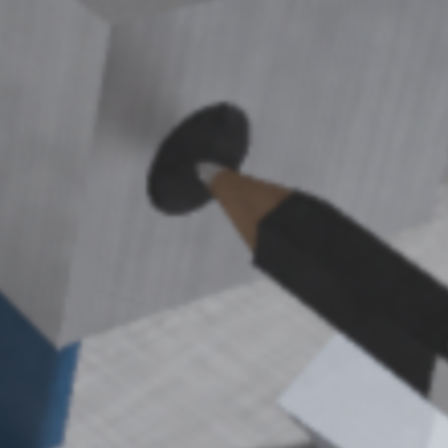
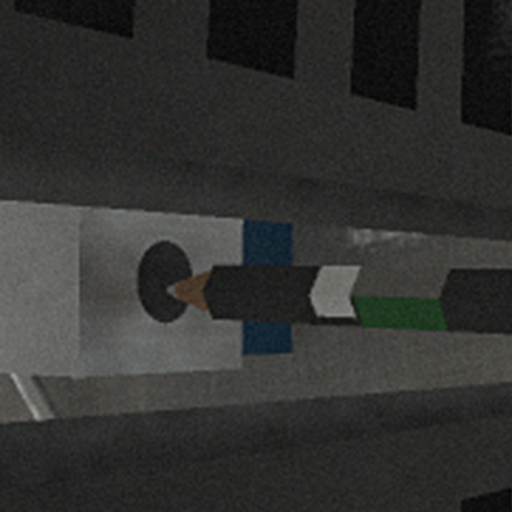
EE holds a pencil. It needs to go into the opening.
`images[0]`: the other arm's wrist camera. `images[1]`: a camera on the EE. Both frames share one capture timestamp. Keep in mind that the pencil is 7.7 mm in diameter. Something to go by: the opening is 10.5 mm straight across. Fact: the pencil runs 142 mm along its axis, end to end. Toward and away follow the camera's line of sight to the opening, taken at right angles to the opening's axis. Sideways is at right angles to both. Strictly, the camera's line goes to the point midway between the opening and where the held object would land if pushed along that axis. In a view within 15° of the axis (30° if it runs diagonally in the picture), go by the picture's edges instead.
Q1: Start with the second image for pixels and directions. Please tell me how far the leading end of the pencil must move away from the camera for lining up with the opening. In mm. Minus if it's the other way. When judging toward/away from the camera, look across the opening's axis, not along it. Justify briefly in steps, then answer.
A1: The second image: leading end at [169, 290], opening at [165, 281]
The first image: leading end at [199, 165], opening at [199, 159]
Let g be the gap along the axis, d the offset away from the second image's camera, and s the offset downward in the second image
s ≈ 1.0 mm
In the second image it looks 0.4 mm out along the axis: 0.7 g + 0.71 d = 0.4
In the first image it looks 0.3 mm across the axis (down is positive): 0.73 d + 0.69 s = 0.3
Solving: g = 1.1 mm, d = -0.5 mm
Answer: 0.5
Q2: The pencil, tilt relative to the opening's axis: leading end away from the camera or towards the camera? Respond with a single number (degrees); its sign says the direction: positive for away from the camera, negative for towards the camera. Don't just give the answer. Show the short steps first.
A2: Leading end at [169, 290]
50 mm back along its center line: [481, 300]
If it were straight, that would be at [499, 286]
The difference has a component of 17.1 px towards the camera
At about 4.87 px/mm, that's 17.1 / 4.87 = 3.5 mm
Its back end leans asin(3.5 / 50) = 4° that way, so its leading end points away from the camera
Answer: 4
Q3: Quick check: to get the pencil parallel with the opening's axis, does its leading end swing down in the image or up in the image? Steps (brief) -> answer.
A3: Leading end at [169, 290]
50 mm back along its center line: [481, 300]
If it were straight, that would be at [499, 286]
The difference has a component of 14.3 px down in the image
At about 9.47 px/mm, that's 14.3 / 9.47 = 1.5 mm
Its back end leans asin(1.5 / 50) = 2° that way, so its leading end points up in the image
Answer: Down
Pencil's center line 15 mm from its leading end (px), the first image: [329, 262]
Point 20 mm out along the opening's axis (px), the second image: [281, 279]
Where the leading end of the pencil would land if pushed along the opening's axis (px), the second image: [162, 290]
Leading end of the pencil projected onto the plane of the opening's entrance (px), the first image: [190, 157]
